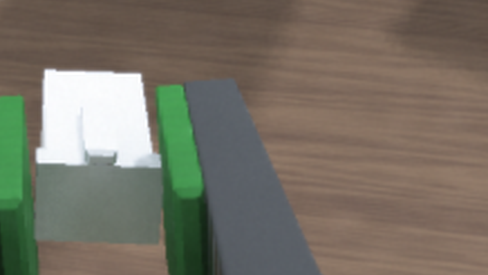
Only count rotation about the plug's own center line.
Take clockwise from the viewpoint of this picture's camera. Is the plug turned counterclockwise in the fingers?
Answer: no
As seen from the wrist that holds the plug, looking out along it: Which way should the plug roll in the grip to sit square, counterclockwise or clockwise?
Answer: counterclockwise
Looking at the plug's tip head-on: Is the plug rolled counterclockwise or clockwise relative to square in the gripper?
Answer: counterclockwise
